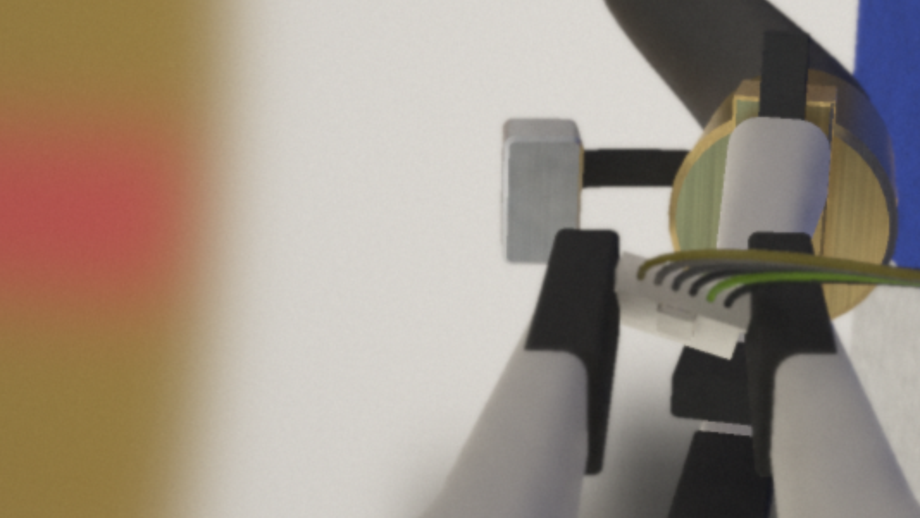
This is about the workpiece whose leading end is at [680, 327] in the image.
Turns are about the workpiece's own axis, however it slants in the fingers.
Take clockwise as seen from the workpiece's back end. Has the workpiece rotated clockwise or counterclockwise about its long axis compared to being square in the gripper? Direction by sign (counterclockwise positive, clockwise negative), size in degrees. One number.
-16.7
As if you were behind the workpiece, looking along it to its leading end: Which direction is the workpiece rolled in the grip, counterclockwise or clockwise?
Clockwise
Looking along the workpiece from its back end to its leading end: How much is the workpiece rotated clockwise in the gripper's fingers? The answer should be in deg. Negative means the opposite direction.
16.7
